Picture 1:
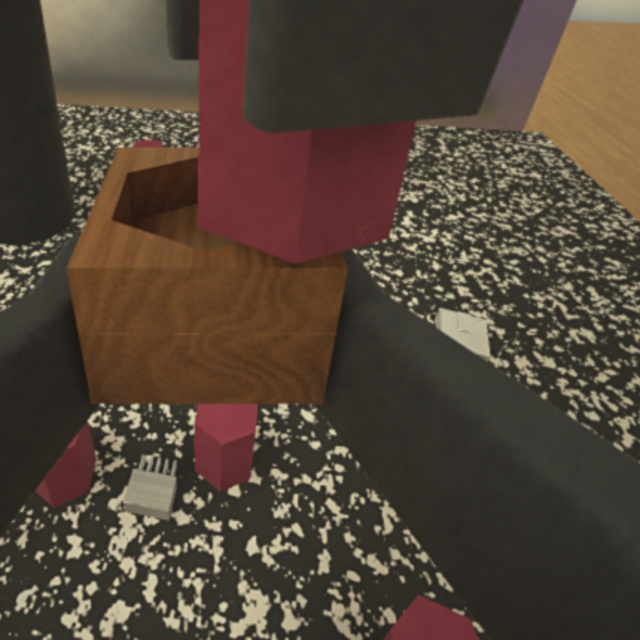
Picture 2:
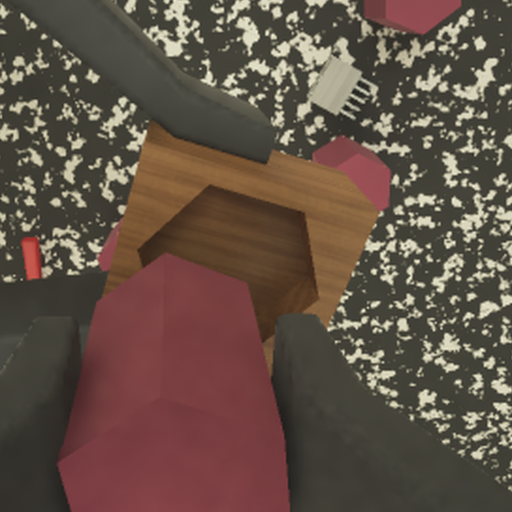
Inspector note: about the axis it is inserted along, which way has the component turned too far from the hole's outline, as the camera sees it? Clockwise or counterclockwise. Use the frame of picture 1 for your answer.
clockwise

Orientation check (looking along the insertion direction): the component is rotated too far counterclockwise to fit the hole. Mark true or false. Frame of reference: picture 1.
False

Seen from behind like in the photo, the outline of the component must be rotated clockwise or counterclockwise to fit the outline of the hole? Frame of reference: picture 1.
counterclockwise

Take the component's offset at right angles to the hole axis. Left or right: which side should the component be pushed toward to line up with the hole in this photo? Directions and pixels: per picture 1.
left

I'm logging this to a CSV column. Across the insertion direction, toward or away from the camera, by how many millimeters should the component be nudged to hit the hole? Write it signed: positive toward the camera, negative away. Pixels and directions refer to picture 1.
-4.1

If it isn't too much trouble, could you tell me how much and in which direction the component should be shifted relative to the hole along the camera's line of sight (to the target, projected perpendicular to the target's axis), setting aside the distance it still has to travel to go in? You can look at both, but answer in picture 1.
4.1 mm away from the camera

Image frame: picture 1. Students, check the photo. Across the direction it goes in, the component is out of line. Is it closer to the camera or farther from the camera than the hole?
Closer
